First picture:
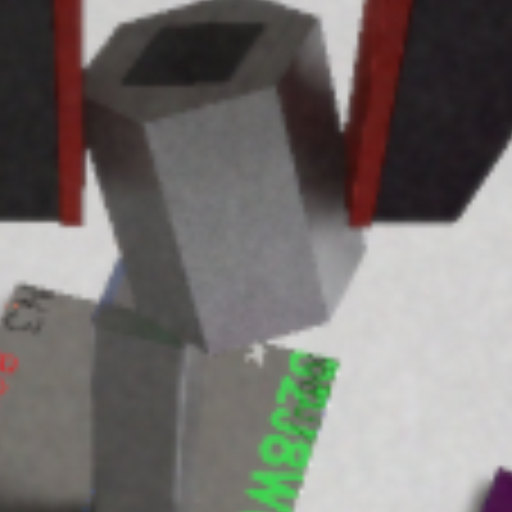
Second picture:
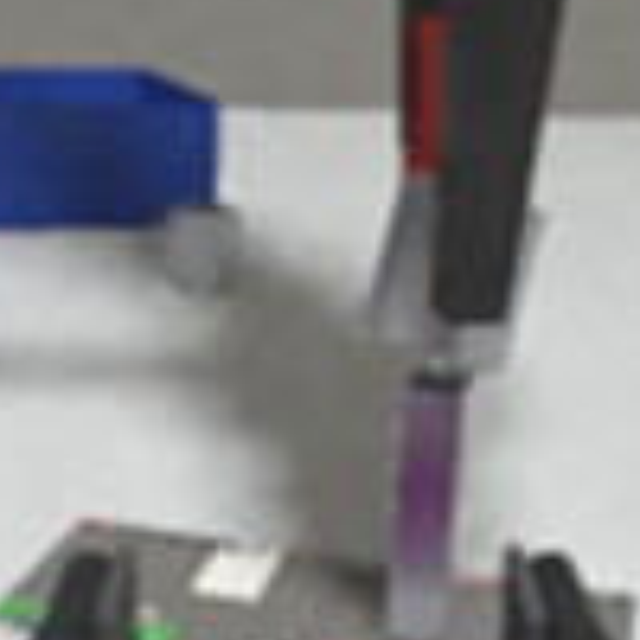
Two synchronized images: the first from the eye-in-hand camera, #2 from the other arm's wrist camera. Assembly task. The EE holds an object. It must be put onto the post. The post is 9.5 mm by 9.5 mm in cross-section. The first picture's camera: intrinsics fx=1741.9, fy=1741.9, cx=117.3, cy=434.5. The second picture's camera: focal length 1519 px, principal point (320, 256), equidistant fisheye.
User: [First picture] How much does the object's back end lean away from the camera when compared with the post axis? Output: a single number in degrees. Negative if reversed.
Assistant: 13

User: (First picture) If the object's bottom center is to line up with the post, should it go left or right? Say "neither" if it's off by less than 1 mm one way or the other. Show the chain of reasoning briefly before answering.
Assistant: Bottom at (252, 283), post at (152, 288)
Gap along the axis ≈ 4.7 mm
Pushed straight on, it lands at (249, 317)
Its miss has a component of 98.3 px right
Scale that way ≈ 10.73 px/mm
Offset = 98.3 / 10.73 = 9.2 mm
=> left

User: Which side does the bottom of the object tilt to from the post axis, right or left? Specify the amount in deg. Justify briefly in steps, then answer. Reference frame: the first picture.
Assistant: Bottom at (252, 283)
20 mm back along its center line: (203, 91)
If it were straight, that would be at (269, 121)
The difference has a component of 67.4 px left
At about 12.16 px/mm, that's 67.4 / 12.16 = 5.5 mm
Its back end leans asin(5.5 / 20) = 16° that way, so its bottom points right
=> right, 16 degrees

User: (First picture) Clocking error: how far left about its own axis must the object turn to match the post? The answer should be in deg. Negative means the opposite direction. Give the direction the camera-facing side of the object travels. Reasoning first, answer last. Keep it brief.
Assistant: Across its bottom, its midline runs from (161, 280) to (349, 288)
Matched to the post, that would run from (158, 285) to (351, 282)
So it's rolled about 5° left
=> -5

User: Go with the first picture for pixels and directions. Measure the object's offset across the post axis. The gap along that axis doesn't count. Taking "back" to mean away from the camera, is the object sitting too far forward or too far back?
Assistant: too far forward

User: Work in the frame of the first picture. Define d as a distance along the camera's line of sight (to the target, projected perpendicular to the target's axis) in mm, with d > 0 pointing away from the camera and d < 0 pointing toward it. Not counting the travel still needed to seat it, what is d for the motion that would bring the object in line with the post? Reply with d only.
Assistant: 2.8

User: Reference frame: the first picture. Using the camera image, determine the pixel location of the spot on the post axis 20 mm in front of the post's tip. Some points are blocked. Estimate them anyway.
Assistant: (157, 132)

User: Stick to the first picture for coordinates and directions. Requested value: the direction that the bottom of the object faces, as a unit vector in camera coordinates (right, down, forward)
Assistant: [0.25, 0.75, 0.61]

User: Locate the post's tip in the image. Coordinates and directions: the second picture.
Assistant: (441, 370)

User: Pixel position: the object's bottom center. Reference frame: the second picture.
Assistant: (429, 357)

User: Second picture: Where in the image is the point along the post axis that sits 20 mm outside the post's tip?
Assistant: (451, 236)

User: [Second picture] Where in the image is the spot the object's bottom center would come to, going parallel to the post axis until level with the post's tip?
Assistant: (426, 389)
